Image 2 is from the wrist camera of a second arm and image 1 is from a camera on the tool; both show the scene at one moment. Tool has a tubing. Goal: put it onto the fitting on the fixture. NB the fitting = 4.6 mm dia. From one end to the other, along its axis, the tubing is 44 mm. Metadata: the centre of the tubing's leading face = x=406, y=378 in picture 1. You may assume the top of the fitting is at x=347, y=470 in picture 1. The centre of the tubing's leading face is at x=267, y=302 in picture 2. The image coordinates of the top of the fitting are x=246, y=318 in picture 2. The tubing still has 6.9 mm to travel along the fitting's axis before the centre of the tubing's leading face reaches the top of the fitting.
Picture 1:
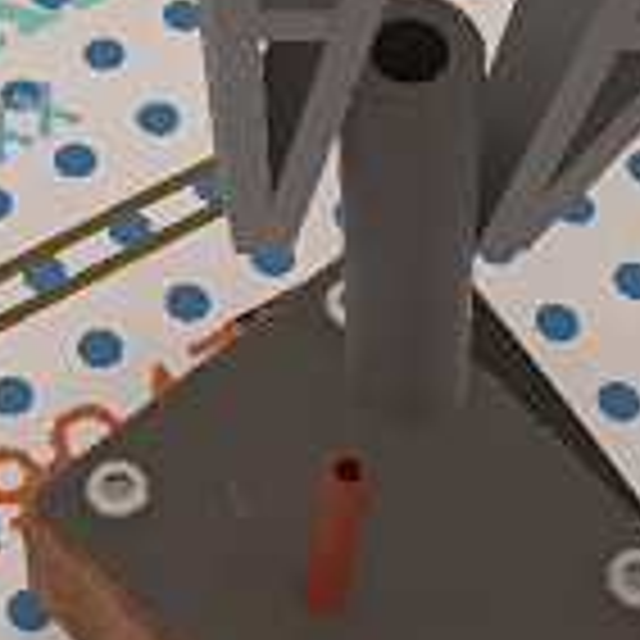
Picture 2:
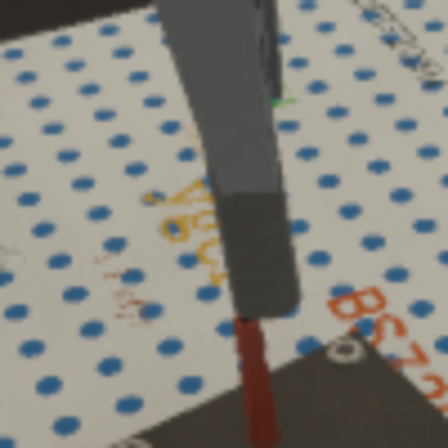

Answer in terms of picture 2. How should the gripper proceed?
Swing the tubing's top 6 deg toward the camera, pivoting on its lower end. Move the tubing 3 mm left and 5 mm away from the camera. Then guide it straight on.
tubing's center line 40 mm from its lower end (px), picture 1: x=409, y=90
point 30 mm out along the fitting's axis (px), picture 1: x=384, y=266
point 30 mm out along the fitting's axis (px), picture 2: x=218, y=138
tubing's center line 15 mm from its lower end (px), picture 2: x=250, y=205
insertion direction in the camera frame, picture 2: [0.01, 0.72, 0.69]
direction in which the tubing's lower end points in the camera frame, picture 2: [0.06, 0.79, 0.61]
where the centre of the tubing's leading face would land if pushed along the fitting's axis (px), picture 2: x=273, y=340
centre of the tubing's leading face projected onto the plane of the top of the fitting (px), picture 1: x=397, y=421
